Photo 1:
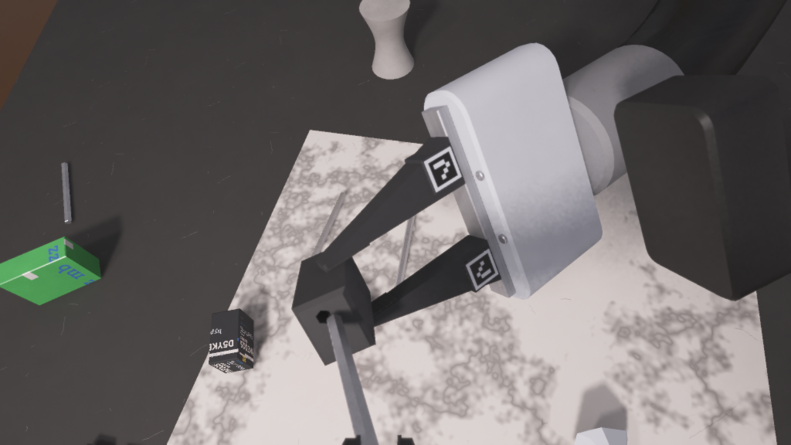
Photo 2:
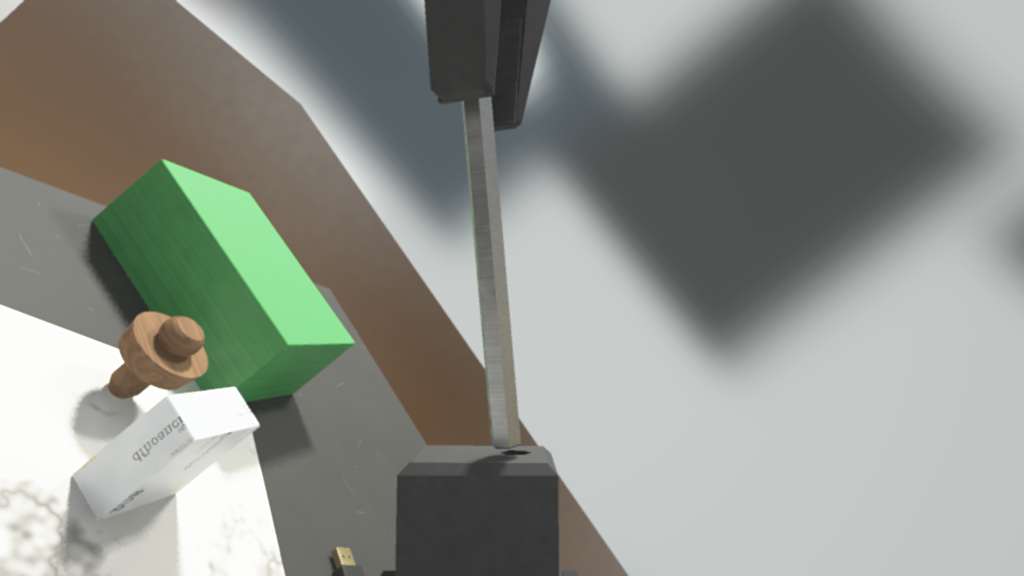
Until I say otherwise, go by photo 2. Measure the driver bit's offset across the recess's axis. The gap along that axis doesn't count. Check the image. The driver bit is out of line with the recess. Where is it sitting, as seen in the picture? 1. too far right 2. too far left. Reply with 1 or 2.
2

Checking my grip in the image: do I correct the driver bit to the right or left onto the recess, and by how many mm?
Right, 1.8 mm

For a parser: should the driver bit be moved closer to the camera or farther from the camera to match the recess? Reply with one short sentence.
It should be moved farther from the camera.

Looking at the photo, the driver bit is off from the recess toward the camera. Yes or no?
Yes

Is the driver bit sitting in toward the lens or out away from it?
in

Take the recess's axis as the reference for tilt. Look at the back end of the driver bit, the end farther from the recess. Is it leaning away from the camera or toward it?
Toward it

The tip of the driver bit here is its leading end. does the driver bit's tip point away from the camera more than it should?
yes

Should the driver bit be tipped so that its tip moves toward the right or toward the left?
Its tip should move toward the left.
